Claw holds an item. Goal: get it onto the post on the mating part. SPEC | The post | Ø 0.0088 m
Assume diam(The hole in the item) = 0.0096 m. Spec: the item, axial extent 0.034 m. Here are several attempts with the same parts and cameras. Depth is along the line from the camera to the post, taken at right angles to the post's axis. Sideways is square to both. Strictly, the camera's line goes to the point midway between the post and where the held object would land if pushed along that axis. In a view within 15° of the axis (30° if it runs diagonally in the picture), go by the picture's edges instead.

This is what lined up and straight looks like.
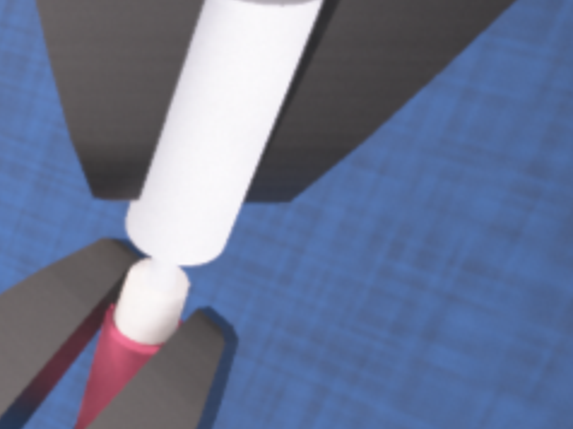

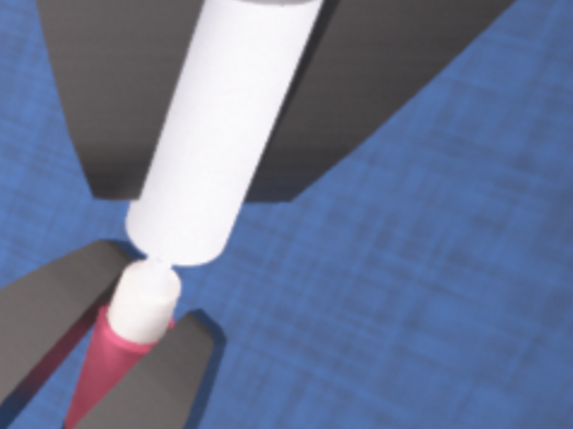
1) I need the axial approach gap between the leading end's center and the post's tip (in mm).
6 mm

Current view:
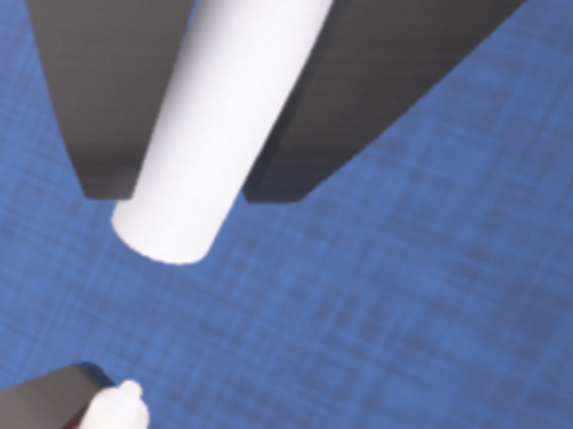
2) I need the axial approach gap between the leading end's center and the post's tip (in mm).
19 mm

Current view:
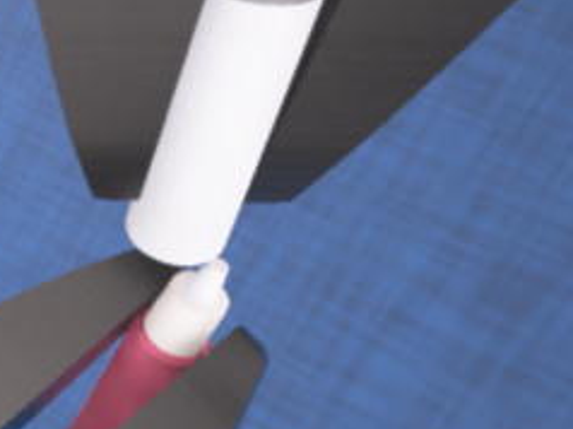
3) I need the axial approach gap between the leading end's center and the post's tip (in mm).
3 mm

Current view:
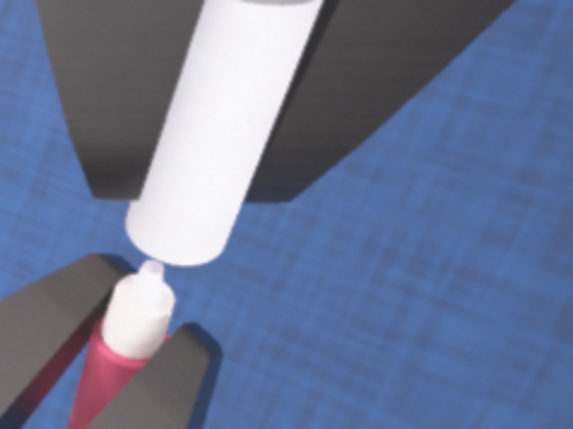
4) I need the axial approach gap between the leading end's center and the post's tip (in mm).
6 mm

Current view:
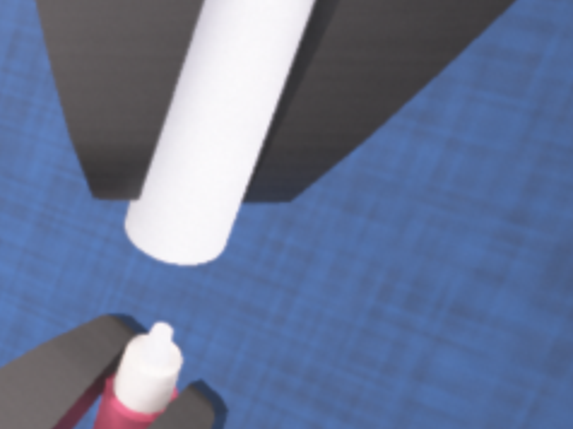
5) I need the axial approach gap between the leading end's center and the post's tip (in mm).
18 mm

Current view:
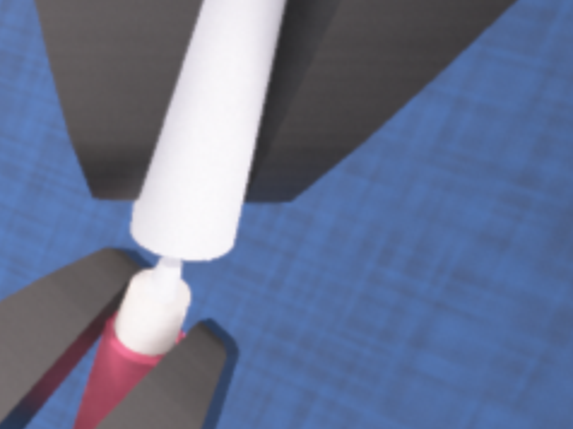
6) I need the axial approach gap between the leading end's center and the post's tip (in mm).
5 mm

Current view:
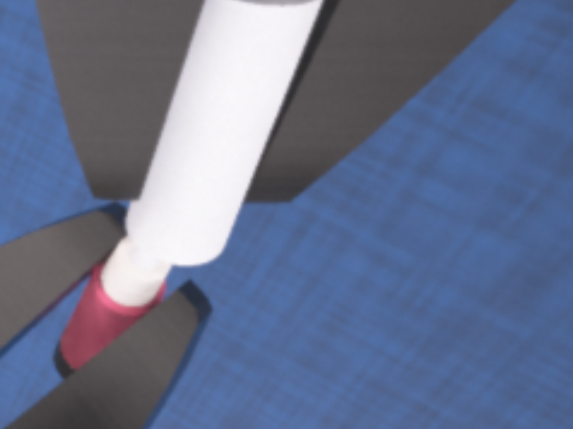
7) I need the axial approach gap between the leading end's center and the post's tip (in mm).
8 mm
